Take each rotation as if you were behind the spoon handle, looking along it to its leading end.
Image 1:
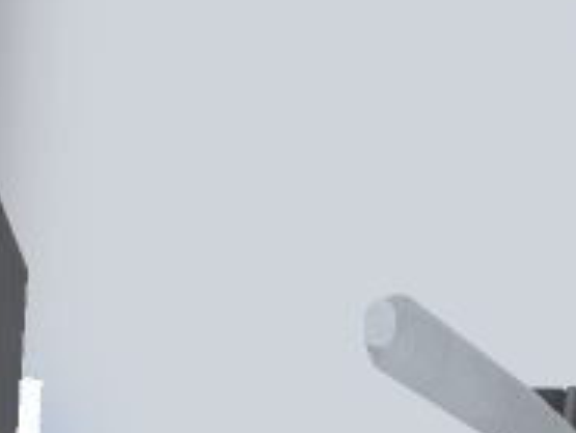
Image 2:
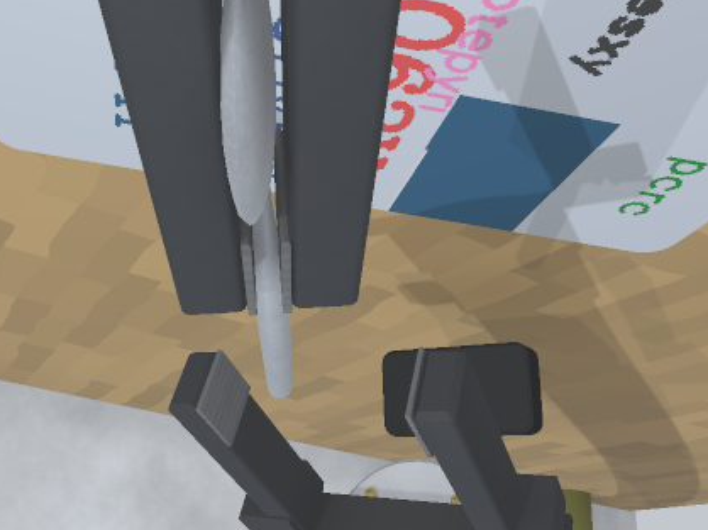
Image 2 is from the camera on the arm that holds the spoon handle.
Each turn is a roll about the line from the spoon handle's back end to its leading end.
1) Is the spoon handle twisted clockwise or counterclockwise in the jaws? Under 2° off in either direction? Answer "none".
Clockwise
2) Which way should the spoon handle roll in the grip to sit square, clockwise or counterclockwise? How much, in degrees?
Counterclockwise, 8°
